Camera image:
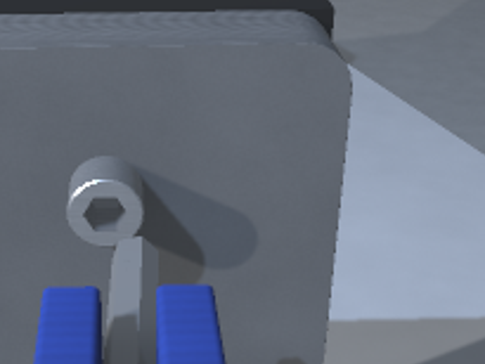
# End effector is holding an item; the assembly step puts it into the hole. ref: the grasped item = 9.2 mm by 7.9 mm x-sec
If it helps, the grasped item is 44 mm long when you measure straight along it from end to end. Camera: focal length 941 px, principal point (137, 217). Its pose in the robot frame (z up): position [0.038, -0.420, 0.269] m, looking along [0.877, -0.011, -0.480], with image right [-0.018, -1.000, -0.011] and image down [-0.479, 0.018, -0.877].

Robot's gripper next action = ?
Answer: Swing the item's back end 2° right, pivoting on its tip. Roll it 11° clockwise, as seen from its back end. Shift the item 6 mm left and 1 mm to the far side. Then guide it straight in.
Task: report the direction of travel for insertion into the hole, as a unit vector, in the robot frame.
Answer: [1.00, 0.00, 0.00]
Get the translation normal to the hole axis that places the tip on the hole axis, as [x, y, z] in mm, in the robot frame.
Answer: [0.0, 6.1, -1.1]
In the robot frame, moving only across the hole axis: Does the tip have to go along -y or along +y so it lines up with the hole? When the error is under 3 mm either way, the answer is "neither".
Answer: +y
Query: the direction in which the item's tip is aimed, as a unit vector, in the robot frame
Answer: [1.00, -0.04, 0.02]
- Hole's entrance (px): (105, 214)
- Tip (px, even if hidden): (135, 253)
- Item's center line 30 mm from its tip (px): (130, 347)
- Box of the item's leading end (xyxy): [116, 237, 154, 269]
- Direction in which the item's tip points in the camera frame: [0.02, -0.49, 0.87]
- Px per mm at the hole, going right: 4.7
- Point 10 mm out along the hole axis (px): (104, 237)
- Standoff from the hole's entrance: 18 mm
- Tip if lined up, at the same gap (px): (104, 259)
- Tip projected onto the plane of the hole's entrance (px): (133, 209)
